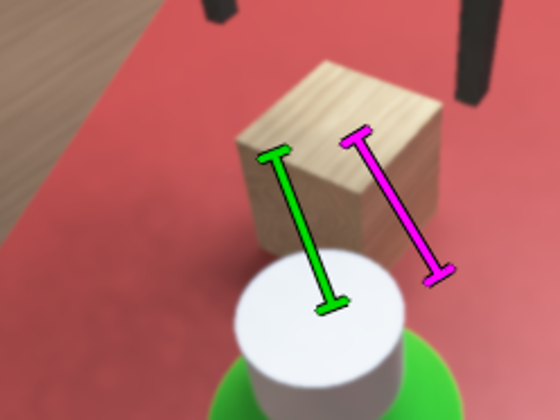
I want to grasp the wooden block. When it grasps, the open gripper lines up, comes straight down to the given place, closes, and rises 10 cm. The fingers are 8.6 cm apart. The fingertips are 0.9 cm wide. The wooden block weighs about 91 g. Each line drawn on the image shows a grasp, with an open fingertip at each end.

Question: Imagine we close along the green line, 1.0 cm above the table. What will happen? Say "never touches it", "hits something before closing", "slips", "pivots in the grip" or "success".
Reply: slips
